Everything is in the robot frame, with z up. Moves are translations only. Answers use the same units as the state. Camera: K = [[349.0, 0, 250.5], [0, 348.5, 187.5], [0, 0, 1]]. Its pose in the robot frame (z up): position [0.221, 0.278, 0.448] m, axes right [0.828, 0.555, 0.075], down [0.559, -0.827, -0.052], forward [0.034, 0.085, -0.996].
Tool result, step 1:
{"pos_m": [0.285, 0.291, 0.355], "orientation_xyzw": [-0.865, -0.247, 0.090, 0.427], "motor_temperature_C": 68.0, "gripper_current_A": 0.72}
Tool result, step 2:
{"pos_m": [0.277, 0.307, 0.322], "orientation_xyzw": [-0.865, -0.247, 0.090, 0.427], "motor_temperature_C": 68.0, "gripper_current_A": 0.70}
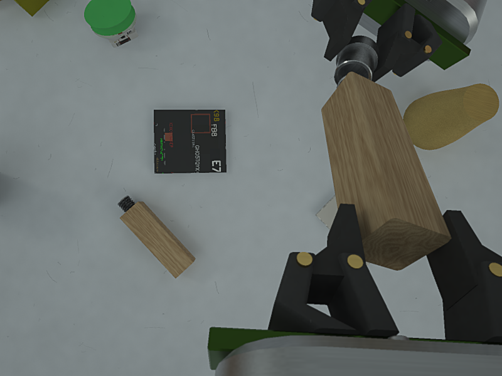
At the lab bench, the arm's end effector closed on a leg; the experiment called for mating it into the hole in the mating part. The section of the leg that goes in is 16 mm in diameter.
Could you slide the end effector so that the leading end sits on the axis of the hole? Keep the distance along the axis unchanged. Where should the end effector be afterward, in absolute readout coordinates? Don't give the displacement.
[0.277, 0.307, 0.322]
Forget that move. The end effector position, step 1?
[0.285, 0.291, 0.355]
